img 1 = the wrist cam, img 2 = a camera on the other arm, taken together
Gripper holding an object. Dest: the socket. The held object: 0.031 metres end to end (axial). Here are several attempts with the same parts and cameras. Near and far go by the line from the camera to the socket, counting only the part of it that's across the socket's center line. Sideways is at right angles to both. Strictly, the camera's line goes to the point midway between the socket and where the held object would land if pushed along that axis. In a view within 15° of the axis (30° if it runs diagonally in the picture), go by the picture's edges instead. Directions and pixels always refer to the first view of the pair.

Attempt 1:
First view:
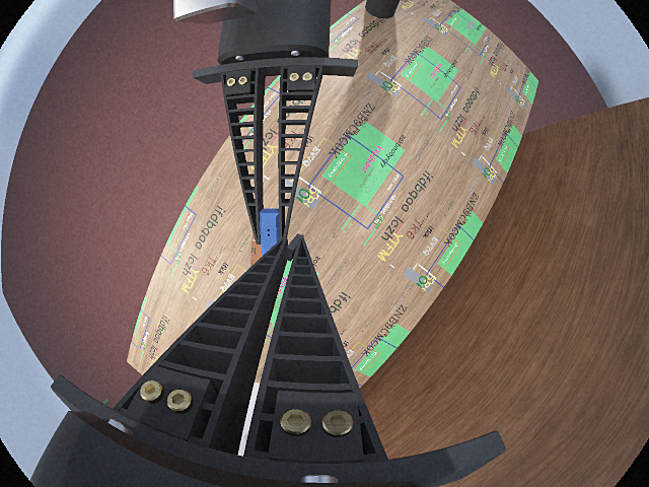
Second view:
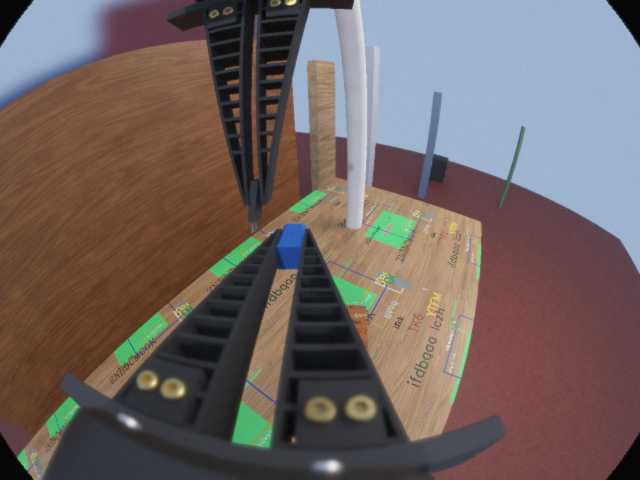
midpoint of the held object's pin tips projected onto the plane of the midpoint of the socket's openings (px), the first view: (302, 236)
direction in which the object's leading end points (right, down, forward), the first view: [0.16, -0.35, 0.92]

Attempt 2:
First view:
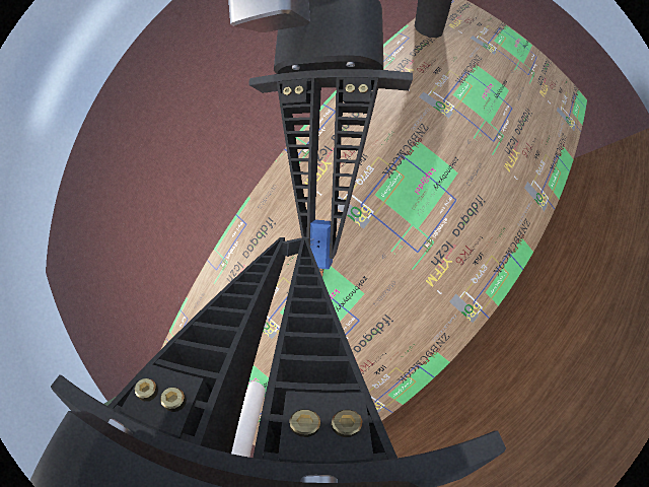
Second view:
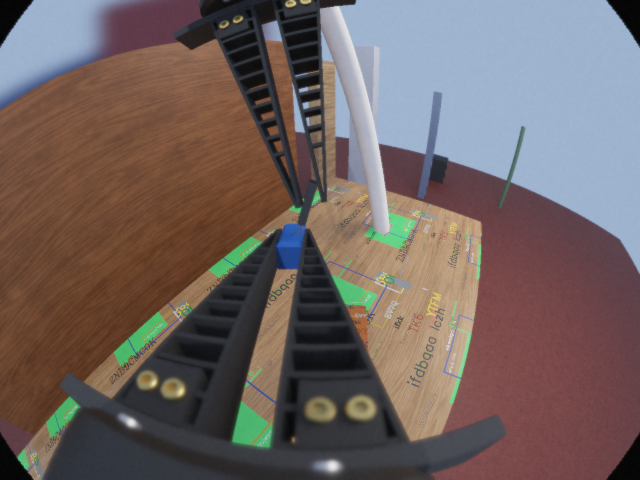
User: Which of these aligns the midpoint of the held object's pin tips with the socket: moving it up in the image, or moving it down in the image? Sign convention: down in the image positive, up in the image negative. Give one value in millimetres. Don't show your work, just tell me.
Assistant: 1.7
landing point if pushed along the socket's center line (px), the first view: (313, 241)
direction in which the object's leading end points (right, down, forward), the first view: [0.48, -0.14, 0.87]
